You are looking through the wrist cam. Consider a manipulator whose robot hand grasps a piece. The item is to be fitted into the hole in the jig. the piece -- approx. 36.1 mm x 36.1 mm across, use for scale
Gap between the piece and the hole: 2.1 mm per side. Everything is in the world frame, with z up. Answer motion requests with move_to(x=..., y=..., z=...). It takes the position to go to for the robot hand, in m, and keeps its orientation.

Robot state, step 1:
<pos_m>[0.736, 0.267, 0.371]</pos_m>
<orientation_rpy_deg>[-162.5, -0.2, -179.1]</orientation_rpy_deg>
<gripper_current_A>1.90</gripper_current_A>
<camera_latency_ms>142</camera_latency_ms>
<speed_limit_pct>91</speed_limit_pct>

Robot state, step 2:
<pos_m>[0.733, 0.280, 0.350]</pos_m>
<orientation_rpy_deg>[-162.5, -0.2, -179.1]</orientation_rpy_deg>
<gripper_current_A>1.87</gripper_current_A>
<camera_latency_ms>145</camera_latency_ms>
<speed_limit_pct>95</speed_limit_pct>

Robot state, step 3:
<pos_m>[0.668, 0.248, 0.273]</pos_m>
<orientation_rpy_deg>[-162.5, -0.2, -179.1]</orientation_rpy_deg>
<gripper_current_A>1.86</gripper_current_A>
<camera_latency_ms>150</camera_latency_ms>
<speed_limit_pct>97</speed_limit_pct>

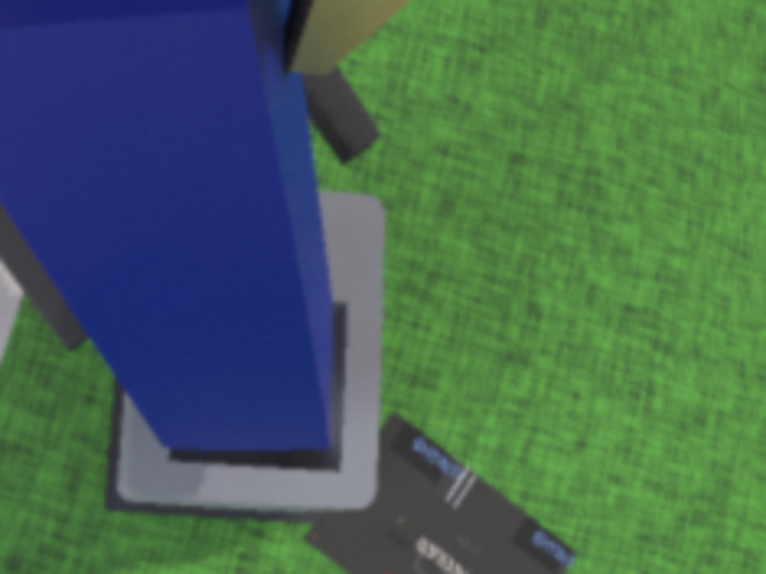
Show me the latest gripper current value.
1.86 A
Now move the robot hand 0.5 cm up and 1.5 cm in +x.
move_to(x=0.683, y=0.248, z=0.278)
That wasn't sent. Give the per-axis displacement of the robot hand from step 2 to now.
[-0.065, -0.032, -0.077]
